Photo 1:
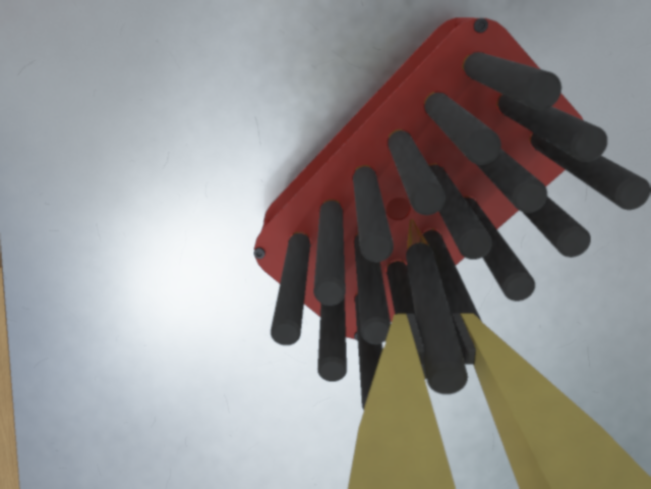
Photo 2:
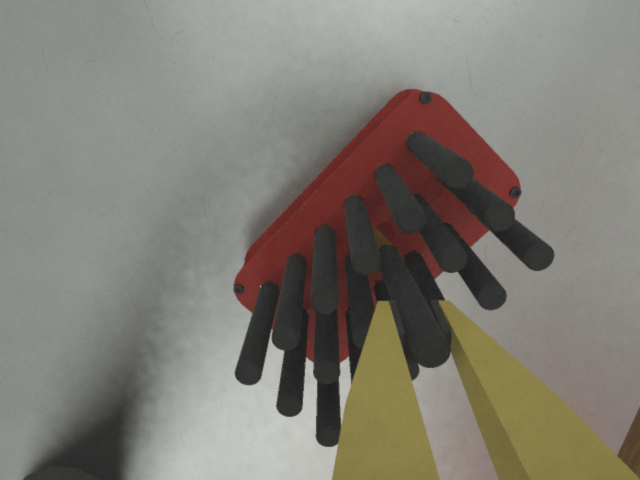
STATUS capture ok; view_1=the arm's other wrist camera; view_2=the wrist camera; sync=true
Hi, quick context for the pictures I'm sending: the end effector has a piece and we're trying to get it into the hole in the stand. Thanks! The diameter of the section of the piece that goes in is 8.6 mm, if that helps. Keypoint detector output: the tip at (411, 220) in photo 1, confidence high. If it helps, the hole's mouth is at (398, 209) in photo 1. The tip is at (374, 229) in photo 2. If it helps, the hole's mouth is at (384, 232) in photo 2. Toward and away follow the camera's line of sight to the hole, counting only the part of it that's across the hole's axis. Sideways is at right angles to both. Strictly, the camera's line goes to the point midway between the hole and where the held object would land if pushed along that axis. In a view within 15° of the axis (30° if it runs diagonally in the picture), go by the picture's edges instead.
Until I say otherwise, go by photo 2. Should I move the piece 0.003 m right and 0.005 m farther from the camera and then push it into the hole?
Not yet. Tilt the piece's back end 3° left, pivoting on its tip. Then make that move, and push it straight in.
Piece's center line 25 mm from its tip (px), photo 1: (417, 245)
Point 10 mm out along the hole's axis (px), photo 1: (401, 217)
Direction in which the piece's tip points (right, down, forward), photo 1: [0.06, -0.40, 0.92]
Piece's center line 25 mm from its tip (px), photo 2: (383, 248)
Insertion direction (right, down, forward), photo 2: [0.01, -0.33, 0.94]
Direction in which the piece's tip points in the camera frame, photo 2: [-0.04, -0.33, 0.94]
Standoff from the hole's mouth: 0.005 m
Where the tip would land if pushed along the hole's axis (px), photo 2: (373, 226)
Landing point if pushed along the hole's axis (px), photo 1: (410, 216)
